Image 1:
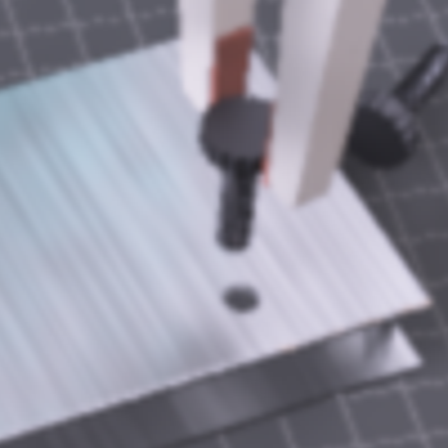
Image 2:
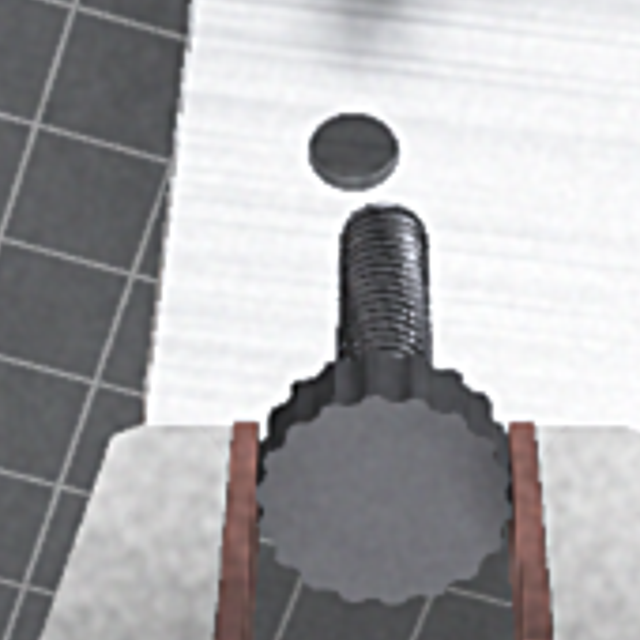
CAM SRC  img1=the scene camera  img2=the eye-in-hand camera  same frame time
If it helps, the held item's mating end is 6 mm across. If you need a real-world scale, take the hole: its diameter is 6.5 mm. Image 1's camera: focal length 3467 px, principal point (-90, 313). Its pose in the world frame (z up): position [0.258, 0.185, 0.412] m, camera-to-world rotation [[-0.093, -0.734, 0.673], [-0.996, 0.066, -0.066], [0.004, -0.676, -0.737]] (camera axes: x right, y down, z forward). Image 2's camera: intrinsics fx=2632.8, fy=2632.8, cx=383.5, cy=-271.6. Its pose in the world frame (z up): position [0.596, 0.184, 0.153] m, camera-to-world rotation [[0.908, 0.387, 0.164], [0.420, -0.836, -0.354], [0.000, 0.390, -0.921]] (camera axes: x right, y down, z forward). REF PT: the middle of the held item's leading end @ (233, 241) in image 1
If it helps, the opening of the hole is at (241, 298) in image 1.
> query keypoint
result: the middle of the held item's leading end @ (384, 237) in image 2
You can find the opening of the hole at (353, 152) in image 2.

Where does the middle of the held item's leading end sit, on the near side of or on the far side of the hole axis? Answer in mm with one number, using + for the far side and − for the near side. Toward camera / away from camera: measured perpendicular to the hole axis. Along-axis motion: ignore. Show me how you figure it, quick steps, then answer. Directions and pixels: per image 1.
Image 1: tip at (233, 241), hole at (241, 298)
Image 2: tip at (384, 237), hole at (353, 152)
Let g be the gap along the axis, d the offset away from image 1's camera, and s the offset to the right in image 1
s ≈ -2.3 mm
In image 1 it looks 9.0 mm out along the axis: 0.68 g + 0.73 d = 9.0
In image 2 it looks 2.1 mm across the axis (right is positive): 0.8 d - 0.6 s = 2.1
Solving: g = 12.3 mm, d = 0.9 mm
Answer: 0.9
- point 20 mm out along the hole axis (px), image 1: (251, 212)
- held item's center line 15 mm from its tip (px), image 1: (240, 175)
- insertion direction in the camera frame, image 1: [0.00, 0.68, 0.74]
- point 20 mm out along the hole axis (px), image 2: (350, 326)
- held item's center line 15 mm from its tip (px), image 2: (384, 381)
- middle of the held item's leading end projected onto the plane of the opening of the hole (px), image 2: (384, 136)
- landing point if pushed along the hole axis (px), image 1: (228, 293)
